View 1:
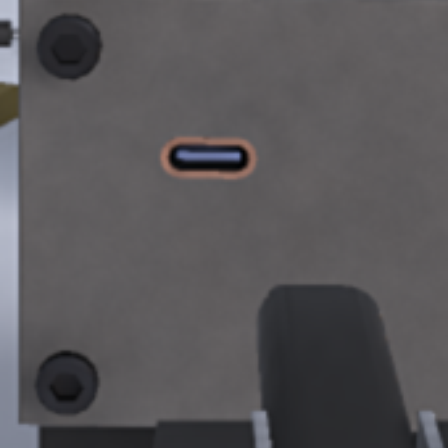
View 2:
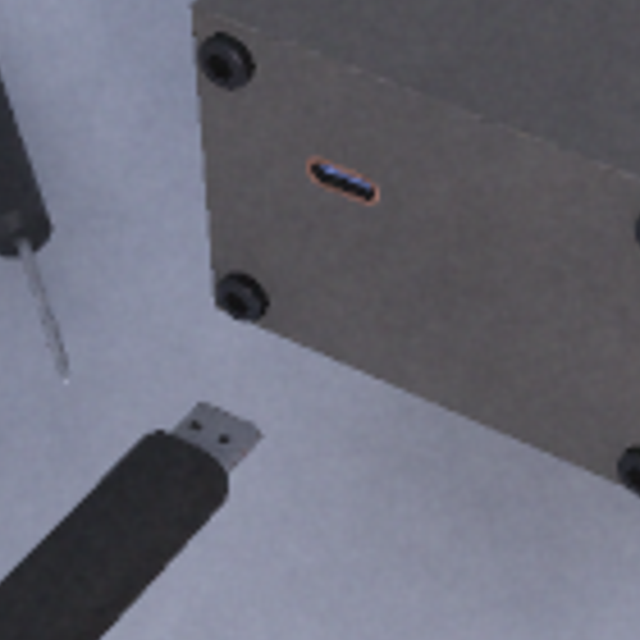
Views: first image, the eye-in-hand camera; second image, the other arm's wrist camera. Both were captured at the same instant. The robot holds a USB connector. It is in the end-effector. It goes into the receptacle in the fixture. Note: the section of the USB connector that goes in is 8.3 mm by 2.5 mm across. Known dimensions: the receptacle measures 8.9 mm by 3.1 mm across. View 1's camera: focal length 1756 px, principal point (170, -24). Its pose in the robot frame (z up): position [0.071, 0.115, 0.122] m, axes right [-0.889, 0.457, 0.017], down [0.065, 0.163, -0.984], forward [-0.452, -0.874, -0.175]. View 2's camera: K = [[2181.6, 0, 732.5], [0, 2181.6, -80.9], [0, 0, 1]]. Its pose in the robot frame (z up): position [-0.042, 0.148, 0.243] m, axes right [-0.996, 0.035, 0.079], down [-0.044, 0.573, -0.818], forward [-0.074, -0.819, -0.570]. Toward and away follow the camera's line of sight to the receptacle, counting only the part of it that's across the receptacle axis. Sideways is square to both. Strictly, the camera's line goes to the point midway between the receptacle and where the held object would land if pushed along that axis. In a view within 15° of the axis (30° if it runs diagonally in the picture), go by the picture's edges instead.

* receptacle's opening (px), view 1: (208, 157)
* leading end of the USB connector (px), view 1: (313, 297)
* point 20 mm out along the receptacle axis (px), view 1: (211, 215)
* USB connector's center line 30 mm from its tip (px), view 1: (337, 444)
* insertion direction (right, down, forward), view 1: [0.01, -0.18, 0.98]
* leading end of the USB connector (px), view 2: (230, 419)
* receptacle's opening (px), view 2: (342, 181)
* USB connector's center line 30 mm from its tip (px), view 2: (34, 628)
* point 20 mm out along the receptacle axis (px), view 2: (239, 286)
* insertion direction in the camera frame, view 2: [0.43, -0.49, 0.76]
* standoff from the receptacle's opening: 34.1 mm
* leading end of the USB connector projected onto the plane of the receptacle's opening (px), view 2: (408, 226)
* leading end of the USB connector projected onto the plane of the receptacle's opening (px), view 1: (291, 185)

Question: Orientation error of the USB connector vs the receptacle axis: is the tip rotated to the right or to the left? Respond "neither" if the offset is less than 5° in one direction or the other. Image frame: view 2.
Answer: neither
